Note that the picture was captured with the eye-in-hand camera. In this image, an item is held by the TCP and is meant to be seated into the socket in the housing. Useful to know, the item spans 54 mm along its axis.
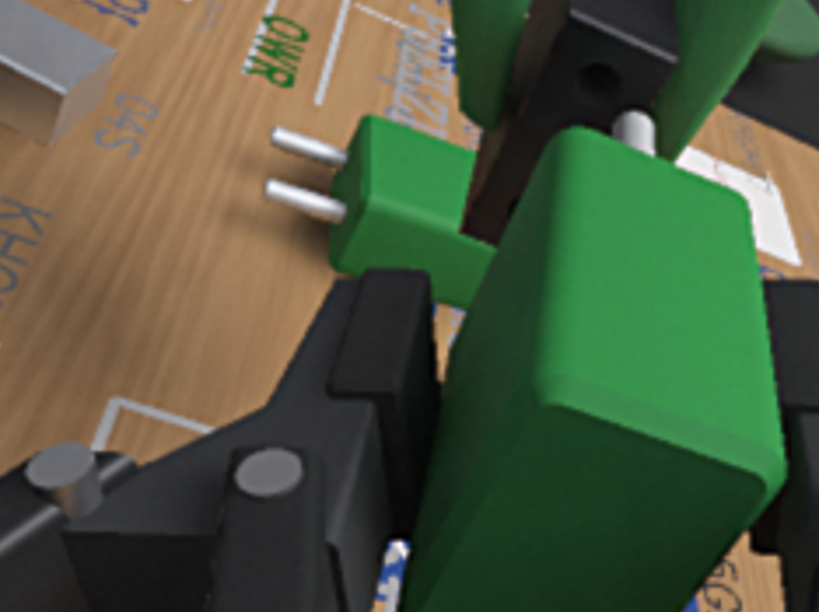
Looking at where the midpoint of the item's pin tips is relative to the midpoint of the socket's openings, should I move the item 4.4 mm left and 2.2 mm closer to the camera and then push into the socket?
Yes. It's already straight, so go ahead.

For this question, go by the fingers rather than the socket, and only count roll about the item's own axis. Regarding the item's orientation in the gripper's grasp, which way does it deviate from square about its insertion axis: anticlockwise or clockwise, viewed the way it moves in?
Clockwise

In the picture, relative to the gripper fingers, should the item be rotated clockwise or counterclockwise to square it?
It should be rotated counterclockwise.
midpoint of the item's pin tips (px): [597, 195]
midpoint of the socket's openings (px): [562, 152]
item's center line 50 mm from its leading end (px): [577, 527]
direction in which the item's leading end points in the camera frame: [0.05, -0.60, 0.80]
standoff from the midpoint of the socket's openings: 5.1 mm
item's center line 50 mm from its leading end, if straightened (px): [575, 526]
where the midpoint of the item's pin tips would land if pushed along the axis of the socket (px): [598, 172]
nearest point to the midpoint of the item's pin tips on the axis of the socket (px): [559, 175]
